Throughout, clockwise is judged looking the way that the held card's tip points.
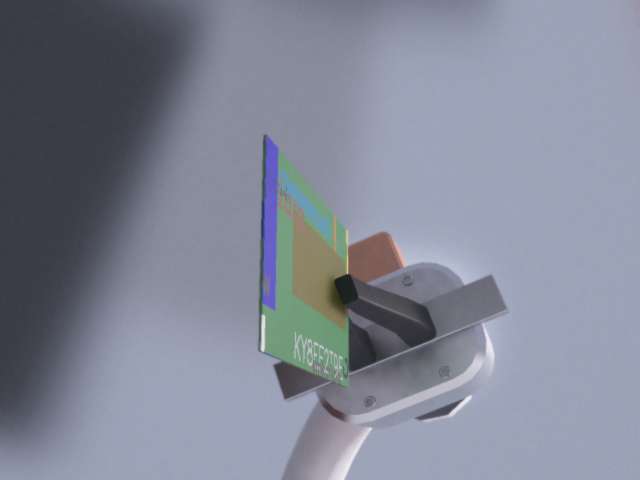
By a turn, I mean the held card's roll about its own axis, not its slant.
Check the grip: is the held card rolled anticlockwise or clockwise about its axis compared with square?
anticlockwise
